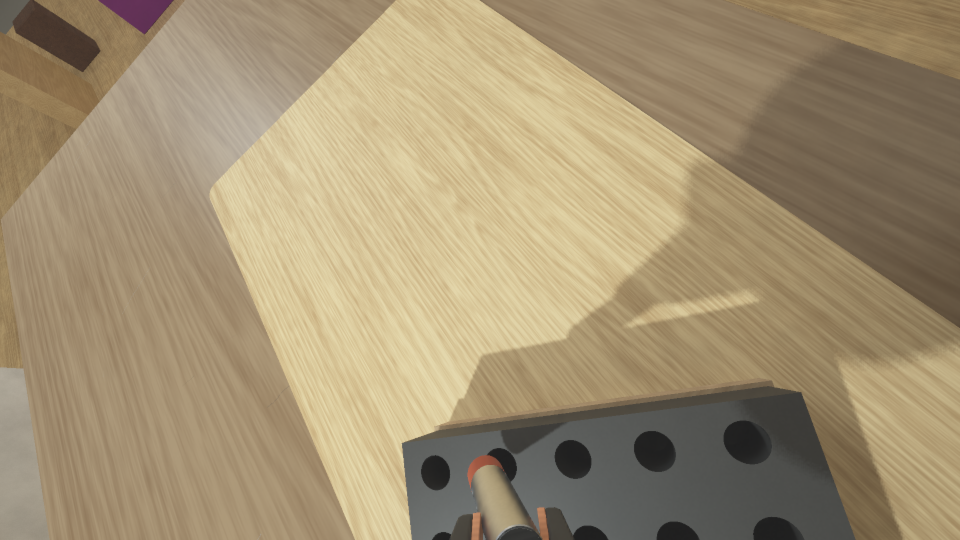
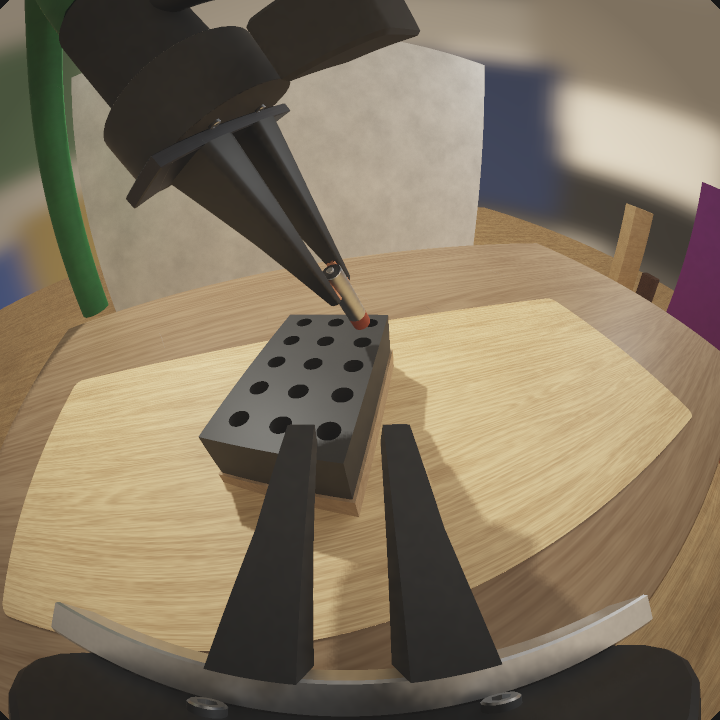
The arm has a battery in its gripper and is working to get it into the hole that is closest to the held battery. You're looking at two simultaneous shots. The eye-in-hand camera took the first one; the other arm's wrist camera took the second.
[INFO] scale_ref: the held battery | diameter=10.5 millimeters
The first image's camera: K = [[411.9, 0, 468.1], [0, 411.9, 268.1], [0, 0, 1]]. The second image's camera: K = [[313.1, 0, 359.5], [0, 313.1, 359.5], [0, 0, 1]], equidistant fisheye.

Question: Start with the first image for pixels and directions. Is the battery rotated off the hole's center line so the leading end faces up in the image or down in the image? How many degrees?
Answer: Up, 5°

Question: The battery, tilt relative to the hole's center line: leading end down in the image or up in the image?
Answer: Up

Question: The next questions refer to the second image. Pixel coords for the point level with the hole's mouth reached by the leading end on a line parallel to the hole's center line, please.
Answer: [363, 342]

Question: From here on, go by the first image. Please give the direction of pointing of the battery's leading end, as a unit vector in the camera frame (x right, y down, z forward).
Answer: [-0.11, 0.14, 0.98]

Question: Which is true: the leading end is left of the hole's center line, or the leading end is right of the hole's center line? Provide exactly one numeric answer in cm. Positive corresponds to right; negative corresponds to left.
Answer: -0.05

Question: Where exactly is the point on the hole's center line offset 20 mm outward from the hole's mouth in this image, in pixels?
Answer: [478, 482]

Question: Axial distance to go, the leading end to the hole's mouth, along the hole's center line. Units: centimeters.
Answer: 1.33 cm

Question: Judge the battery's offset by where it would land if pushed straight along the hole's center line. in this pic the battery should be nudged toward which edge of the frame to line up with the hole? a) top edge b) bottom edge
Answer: b

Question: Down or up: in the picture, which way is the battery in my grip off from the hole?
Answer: up

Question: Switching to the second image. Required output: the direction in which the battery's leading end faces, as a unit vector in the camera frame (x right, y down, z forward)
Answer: [0.34, 0.46, 0.82]

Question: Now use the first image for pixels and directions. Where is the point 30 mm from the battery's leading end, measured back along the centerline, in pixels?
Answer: [505, 520]

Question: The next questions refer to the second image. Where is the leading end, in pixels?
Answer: [361, 322]

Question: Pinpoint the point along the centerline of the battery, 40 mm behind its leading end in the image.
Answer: [334, 277]

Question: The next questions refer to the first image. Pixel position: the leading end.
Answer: [485, 473]

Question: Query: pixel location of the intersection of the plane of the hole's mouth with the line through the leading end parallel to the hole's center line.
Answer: [498, 463]

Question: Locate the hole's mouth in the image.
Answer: [500, 466]

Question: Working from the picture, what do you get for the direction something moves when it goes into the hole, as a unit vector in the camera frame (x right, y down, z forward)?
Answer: [0.37, 0.20, 0.91]

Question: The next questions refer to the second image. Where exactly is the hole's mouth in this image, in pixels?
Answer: [362, 342]

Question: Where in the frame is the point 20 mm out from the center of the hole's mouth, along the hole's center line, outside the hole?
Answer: [358, 312]
